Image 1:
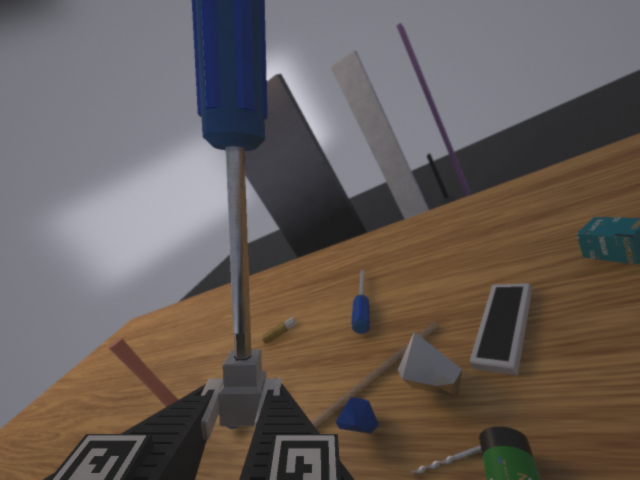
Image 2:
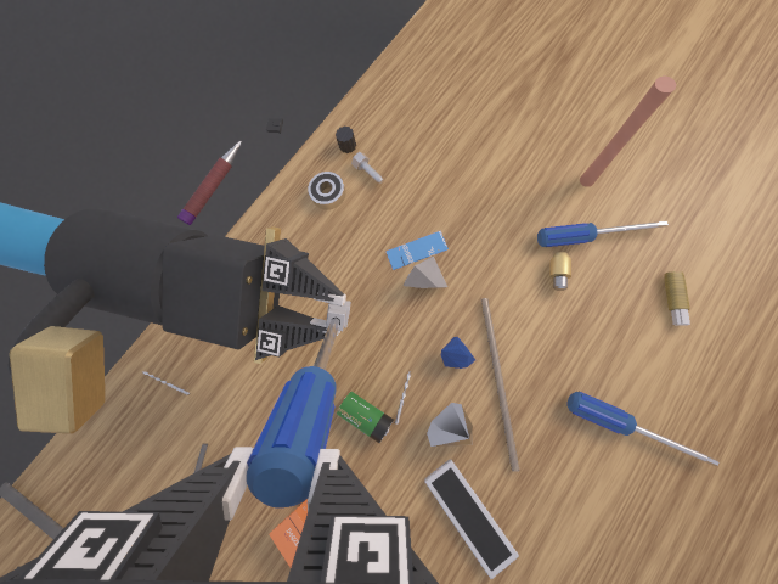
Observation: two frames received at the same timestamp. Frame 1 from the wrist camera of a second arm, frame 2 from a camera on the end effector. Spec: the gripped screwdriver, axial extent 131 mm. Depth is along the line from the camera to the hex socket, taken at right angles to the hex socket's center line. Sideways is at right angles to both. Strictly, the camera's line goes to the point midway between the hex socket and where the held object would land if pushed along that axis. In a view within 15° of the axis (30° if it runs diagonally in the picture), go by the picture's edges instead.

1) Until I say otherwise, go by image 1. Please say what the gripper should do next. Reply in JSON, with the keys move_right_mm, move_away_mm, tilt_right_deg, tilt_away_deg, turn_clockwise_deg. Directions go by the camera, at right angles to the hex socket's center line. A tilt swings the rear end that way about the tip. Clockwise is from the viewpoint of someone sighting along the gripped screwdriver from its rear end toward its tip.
{"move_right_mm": -0.1, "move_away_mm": 0.1, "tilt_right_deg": 0, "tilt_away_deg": 0, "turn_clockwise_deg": 0}
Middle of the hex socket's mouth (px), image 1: (242, 356)
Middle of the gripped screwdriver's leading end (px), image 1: (243, 356)
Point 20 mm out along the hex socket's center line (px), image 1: (240, 303)
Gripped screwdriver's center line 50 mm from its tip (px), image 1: (237, 219)
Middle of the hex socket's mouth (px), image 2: (335, 321)
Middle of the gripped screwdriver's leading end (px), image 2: (335, 322)
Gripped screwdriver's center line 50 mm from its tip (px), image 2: (322, 358)
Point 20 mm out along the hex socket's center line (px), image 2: (331, 334)
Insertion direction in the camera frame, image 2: [-0.01, -0.28, 0.96]
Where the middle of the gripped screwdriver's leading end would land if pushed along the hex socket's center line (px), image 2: (335, 322)
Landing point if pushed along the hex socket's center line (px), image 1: (243, 356)
